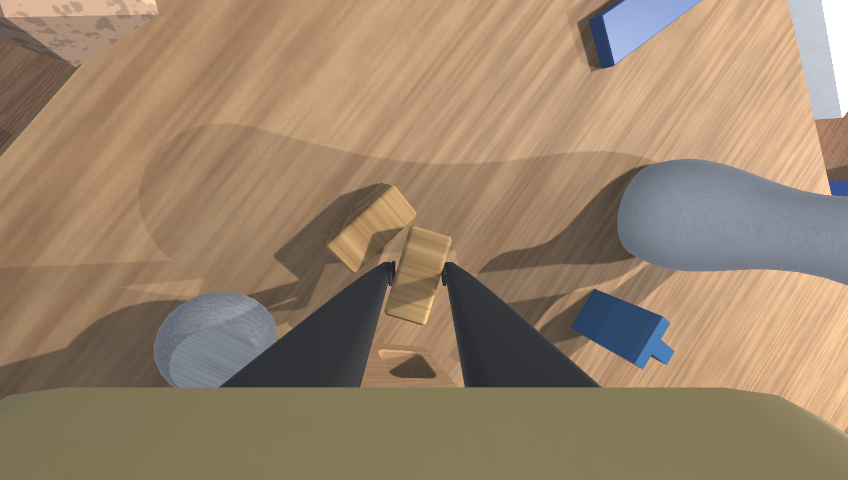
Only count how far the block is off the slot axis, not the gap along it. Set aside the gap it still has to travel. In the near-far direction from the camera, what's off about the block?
It's too near the camera.
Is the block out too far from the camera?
No
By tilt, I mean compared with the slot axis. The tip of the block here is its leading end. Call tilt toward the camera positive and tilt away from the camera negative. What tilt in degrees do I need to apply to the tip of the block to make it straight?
-4.0°
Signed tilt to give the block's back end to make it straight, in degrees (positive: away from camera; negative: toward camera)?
-4.0°
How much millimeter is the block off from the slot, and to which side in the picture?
6.9 mm to the left
